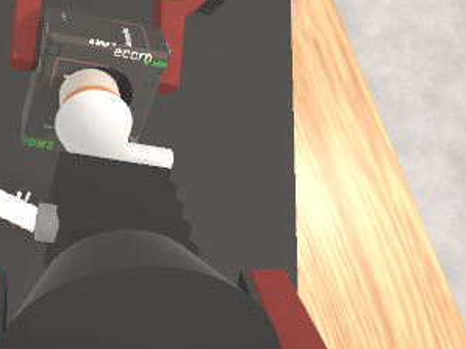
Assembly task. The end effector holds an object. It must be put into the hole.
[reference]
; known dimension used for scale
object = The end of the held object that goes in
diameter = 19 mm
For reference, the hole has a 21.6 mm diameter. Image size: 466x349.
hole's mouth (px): (100, 95)
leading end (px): (88, 93)
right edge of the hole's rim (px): (133, 90)
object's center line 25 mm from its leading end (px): (96, 139)
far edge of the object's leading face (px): (92, 117)
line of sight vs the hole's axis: 36.8°
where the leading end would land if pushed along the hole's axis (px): (88, 89)
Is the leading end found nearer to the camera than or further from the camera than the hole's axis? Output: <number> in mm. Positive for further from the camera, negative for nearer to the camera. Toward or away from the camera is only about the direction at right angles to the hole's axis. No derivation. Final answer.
-3.0
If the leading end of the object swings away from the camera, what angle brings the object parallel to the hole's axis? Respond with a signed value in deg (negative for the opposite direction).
-5.6
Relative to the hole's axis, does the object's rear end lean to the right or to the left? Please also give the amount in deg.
1.3° right
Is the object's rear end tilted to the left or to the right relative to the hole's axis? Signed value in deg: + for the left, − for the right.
-1.3
